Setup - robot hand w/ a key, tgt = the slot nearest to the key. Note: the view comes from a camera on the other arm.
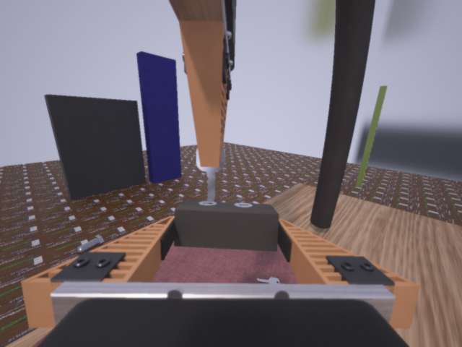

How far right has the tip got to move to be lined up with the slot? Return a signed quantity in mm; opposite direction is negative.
-1.8
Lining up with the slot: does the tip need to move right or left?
left
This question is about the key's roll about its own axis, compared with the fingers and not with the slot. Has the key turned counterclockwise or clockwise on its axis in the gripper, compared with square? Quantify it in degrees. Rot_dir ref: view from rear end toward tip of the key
Unclear from this view: probably between 27 degrees clockwise and 23 degrees counterclockwise. I'd look again from closer, or from another side.
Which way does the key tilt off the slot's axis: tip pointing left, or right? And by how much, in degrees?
right, 1 degree
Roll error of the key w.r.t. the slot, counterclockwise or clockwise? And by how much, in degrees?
Can't tell exactly from this view: probably between 30 degrees clockwise and 20 degrees counterclockwise. I'd look again from closer, or from another side.
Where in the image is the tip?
(210, 202)
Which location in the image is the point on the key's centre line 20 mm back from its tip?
(210, 174)
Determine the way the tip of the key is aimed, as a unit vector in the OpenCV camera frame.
[-0.03, 0.99, 0.16]
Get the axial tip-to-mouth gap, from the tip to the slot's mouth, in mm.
0.5 mm
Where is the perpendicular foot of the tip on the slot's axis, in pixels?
(207, 202)
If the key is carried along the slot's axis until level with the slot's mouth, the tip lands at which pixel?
(210, 203)
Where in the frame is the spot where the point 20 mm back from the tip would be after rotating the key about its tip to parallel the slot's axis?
(211, 173)
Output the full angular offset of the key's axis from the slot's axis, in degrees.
6 degrees
